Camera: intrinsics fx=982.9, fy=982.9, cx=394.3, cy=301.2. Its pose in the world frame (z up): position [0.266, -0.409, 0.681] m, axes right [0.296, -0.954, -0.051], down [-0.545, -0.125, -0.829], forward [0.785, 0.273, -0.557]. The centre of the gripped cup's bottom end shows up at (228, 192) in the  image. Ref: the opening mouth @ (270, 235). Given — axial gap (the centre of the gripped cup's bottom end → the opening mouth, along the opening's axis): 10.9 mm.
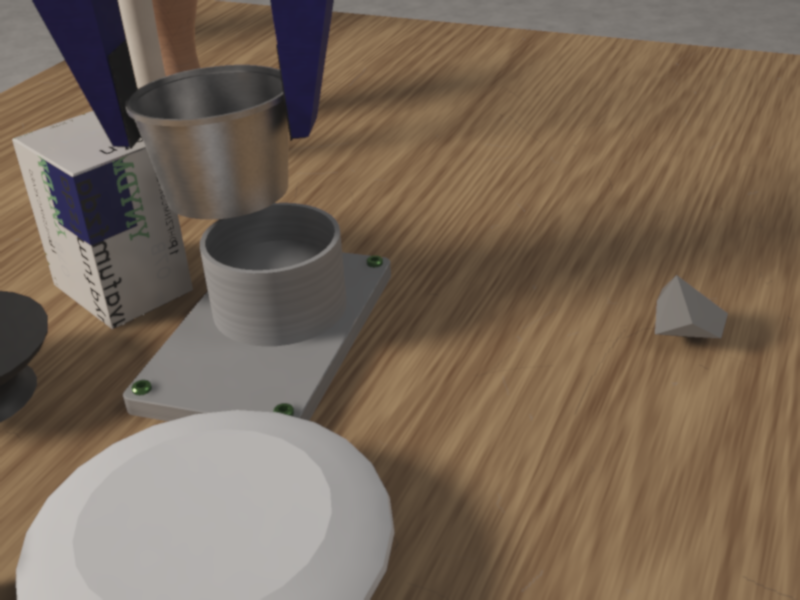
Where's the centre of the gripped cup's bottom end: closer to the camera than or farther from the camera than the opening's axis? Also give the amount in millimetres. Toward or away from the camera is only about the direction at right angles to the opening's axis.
farther, 16 mm

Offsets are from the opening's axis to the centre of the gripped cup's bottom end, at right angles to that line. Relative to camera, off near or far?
Far

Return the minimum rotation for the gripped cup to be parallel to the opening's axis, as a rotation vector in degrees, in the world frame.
[3, -3, 0]

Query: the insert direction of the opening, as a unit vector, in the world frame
[0.00, 0.00, -1.00]

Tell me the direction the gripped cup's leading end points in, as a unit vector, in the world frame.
[-0.04, -0.05, -1.00]

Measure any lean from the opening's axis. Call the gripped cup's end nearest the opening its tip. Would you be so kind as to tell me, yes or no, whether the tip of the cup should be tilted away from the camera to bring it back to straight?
Yes

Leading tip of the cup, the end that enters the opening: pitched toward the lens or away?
Toward the lens

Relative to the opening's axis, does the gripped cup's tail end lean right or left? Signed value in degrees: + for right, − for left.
-1

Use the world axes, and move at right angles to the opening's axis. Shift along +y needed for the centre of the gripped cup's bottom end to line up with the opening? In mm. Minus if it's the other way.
-18

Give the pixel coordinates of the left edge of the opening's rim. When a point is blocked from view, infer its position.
(205, 245)

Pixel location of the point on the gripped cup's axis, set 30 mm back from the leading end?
(213, 112)

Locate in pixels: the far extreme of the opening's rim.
(264, 206)

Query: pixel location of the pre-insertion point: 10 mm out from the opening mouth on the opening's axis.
(266, 210)

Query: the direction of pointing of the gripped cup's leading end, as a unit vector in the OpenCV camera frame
[0.09, 0.86, 0.51]

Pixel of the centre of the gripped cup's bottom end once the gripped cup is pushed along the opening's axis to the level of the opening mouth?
(232, 219)
